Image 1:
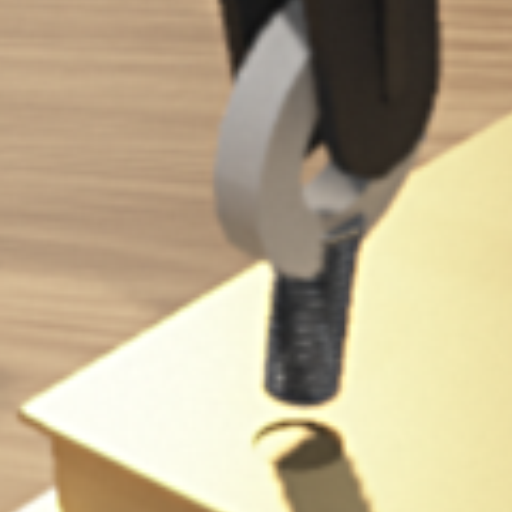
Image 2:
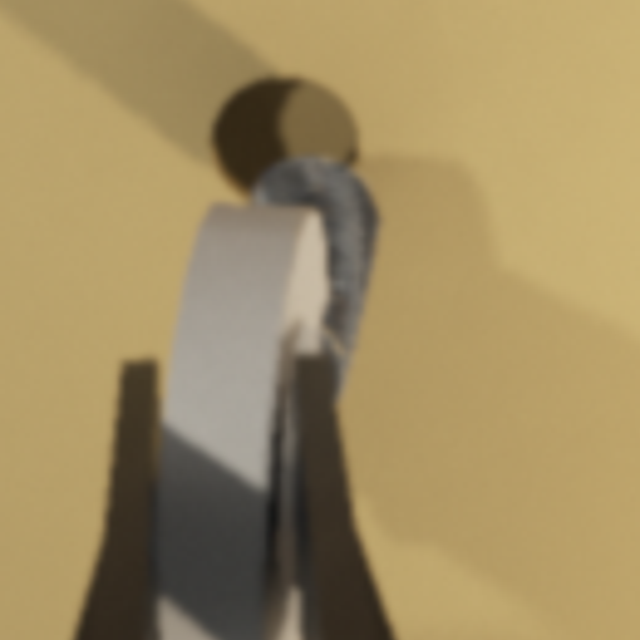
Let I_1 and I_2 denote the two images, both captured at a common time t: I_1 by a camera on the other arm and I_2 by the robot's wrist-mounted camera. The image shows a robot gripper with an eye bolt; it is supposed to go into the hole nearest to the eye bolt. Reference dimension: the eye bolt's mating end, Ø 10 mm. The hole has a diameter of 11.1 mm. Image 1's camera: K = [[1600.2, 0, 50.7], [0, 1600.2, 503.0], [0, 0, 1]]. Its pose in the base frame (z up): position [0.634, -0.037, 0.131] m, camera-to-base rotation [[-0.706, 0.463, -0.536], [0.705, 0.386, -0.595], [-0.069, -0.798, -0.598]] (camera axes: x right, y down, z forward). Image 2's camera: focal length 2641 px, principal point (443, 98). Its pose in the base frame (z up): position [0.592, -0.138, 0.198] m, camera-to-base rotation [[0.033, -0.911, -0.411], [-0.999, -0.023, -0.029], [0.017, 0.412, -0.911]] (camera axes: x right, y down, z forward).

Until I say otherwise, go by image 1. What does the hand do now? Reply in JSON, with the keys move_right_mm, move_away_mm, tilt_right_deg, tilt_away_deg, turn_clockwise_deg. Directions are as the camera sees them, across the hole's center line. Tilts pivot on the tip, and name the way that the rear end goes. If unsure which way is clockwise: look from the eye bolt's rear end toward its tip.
{"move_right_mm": 0.0, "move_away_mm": -3.9, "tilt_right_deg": -4, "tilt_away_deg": 4, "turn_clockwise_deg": 0}
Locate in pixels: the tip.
(300, 387)
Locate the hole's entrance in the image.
(298, 443)
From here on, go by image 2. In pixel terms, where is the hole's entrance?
(285, 143)
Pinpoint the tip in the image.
(314, 214)
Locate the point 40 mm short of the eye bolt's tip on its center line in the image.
(232, 514)
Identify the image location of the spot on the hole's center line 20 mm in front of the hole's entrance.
(273, 272)
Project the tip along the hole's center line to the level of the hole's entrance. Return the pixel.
(316, 182)
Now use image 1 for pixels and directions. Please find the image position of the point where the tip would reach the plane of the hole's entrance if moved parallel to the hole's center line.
(299, 424)
